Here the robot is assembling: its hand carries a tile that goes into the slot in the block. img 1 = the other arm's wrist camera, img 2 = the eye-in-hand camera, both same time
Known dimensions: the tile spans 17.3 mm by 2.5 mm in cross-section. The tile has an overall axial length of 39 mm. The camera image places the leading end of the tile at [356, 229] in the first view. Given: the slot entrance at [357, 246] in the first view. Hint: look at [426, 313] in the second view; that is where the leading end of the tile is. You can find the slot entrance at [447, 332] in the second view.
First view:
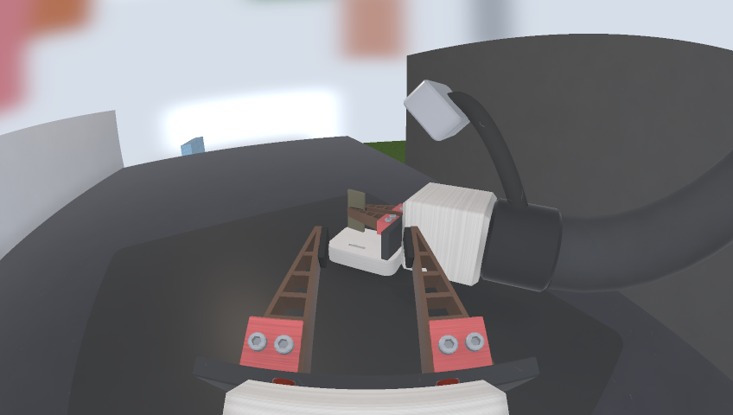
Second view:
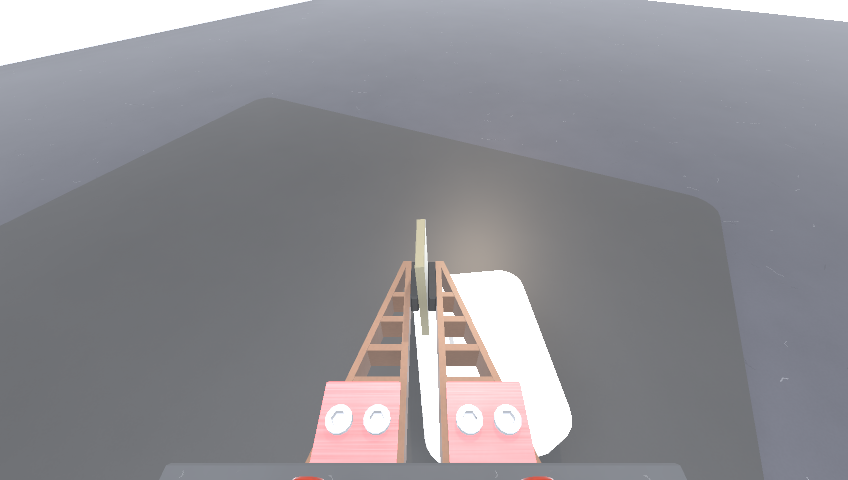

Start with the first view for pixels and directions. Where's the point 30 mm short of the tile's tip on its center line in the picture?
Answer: [356, 200]
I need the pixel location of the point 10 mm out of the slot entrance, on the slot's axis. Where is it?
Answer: [356, 237]
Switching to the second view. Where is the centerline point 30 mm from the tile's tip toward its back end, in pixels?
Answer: [421, 262]
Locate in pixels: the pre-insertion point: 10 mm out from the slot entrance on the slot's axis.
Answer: [448, 320]
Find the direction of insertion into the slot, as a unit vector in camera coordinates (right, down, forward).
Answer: [0.02, 0.70, 0.72]
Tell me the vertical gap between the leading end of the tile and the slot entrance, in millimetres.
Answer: 24.6 mm
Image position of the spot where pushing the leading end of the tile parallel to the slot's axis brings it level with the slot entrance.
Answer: [426, 345]
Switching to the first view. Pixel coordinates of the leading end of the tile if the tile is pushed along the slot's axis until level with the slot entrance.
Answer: [356, 251]
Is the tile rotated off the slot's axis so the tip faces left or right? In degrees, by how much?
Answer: left, 1 degree
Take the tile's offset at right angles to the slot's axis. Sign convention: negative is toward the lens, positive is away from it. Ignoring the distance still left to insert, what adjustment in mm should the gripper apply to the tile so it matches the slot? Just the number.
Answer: 10.5
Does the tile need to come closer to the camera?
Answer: No.
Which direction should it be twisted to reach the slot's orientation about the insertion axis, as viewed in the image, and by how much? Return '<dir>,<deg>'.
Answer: counterclockwise,7
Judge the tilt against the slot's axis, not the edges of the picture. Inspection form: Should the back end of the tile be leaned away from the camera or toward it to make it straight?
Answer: The back end should be leaned 3° away from the camera.
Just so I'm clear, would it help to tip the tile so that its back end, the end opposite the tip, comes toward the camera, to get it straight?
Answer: No
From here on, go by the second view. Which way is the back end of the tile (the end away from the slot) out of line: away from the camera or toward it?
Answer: Toward it
